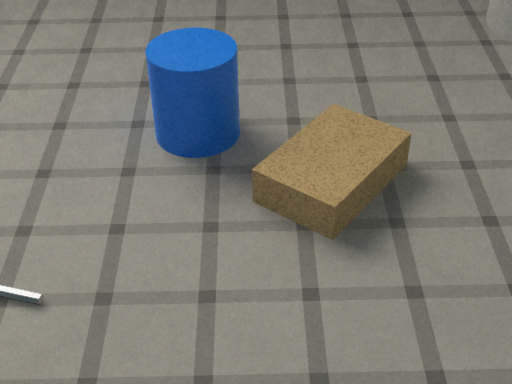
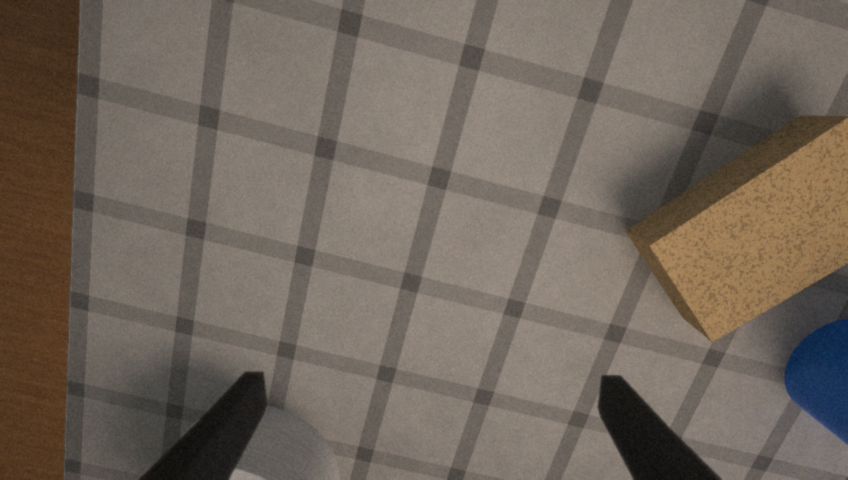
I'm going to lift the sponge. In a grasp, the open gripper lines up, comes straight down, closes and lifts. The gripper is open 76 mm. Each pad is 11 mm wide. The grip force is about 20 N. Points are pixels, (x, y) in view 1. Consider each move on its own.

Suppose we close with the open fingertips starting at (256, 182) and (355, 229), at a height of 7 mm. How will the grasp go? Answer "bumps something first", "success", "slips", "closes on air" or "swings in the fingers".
success

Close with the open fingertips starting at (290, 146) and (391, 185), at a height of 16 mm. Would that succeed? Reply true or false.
true

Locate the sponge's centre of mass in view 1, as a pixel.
(333, 166)

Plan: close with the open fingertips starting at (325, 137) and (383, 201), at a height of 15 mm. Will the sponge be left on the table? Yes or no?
Yes

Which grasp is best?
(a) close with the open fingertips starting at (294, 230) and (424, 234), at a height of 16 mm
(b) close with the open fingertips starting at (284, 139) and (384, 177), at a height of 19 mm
(b)

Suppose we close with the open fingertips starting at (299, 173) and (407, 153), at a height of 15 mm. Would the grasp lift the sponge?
No.

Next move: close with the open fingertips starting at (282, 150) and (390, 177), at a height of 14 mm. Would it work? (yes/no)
yes

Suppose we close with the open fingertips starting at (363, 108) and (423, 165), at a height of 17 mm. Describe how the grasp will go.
A finger catches its edge, and pushes it aside.

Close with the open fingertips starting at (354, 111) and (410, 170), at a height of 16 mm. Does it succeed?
No

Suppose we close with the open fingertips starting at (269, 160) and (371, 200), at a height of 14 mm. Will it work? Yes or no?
Yes

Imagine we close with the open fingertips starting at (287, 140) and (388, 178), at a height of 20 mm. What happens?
It's held firmly, and lifts cleanly.
